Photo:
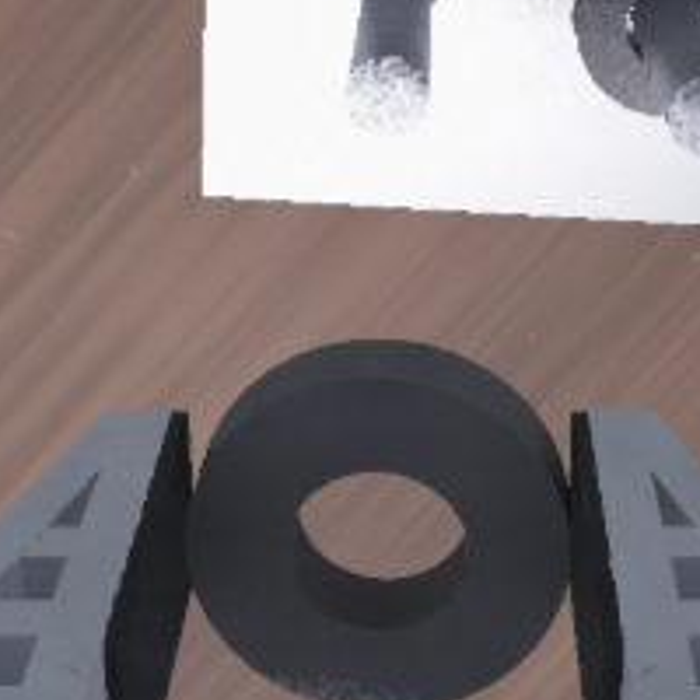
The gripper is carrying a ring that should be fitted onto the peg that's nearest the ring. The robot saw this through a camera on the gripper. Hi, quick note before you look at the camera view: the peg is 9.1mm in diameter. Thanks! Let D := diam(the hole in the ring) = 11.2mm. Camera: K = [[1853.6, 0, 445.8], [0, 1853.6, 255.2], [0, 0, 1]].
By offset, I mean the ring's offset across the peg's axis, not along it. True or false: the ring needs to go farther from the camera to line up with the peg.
False
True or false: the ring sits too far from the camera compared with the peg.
True
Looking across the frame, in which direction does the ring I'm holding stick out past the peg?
To the right.
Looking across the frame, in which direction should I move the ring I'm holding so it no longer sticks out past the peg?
To the left.
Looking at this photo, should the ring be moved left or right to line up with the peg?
It should be moved left.
